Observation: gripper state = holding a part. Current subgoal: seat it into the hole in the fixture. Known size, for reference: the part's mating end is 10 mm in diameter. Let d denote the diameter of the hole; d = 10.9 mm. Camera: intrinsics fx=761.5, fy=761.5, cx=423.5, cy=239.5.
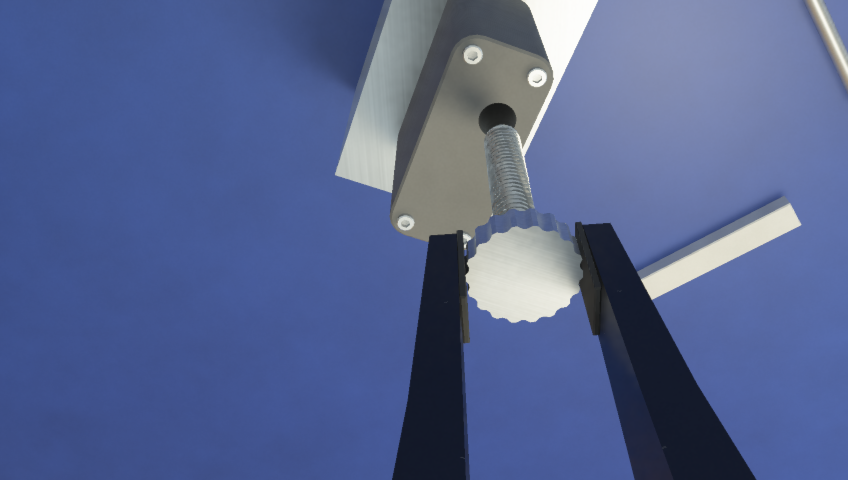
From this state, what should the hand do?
It's lined up and straight, so slide it straight in.

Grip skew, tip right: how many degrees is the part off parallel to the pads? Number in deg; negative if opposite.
0
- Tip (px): (501, 140)
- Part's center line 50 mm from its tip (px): (517, 238)
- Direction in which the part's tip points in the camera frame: [0.02, -0.54, 0.84]
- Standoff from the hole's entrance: 13.4 mm
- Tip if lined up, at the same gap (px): (500, 140)
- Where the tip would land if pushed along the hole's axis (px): (498, 120)
